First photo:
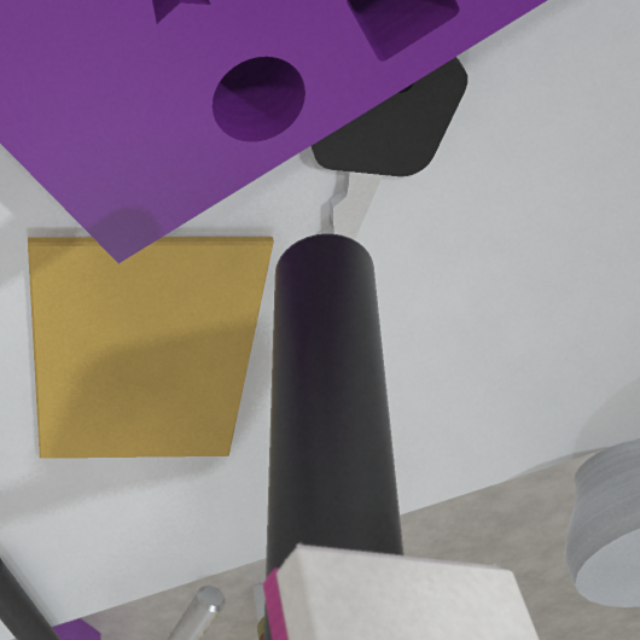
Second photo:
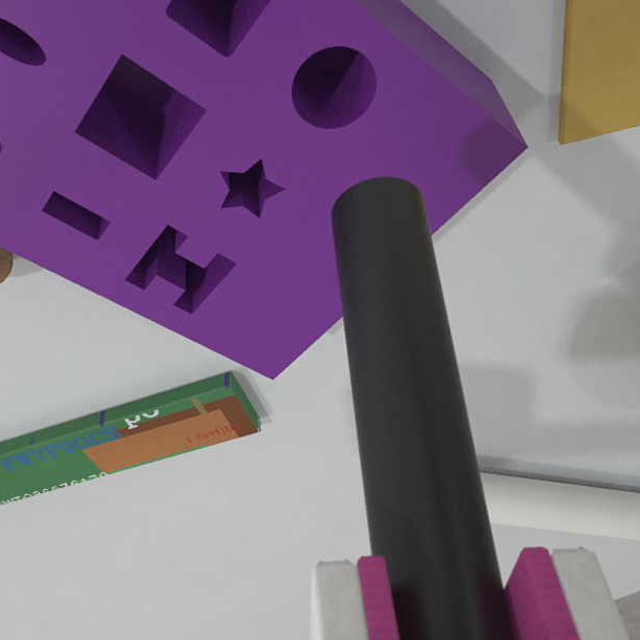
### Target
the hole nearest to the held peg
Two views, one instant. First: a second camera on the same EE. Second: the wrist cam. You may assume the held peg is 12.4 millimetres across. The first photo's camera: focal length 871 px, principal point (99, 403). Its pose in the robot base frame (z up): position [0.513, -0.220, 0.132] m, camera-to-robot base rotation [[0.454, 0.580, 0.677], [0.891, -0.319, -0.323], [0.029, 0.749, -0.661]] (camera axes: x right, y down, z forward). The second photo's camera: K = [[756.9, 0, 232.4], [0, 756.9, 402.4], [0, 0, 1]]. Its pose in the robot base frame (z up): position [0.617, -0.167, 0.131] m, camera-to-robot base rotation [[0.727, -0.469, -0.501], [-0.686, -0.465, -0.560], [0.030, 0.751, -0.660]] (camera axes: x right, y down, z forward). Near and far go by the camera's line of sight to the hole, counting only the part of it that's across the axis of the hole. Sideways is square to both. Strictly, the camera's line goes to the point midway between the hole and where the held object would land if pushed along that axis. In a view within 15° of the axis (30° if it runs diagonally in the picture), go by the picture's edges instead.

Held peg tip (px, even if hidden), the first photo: (323, 268)
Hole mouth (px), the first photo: (258, 100)
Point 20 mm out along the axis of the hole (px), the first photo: (279, 173)
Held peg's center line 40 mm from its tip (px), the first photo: (332, 510)
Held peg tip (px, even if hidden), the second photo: (376, 204)
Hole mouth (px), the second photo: (333, 89)
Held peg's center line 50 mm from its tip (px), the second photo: (434, 565)
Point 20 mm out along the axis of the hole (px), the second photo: (349, 150)
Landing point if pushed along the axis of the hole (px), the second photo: (340, 71)
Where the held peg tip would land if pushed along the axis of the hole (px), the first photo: (274, 109)
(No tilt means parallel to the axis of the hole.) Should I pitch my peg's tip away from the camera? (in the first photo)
No.
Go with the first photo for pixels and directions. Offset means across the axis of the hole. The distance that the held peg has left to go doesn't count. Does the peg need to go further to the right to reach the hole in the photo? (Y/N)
N
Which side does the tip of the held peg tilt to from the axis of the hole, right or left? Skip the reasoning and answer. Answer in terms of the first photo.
Right
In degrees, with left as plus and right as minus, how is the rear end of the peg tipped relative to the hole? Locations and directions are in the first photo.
+9°
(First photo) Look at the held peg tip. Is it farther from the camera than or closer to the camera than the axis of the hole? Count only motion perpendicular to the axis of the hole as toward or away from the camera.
Farther
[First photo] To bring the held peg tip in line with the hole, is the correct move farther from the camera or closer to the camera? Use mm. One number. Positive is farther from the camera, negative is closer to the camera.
-2.6
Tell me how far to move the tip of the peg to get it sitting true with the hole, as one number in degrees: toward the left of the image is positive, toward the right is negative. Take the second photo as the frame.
4°
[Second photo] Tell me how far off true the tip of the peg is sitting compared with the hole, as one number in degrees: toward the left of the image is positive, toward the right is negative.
-4°
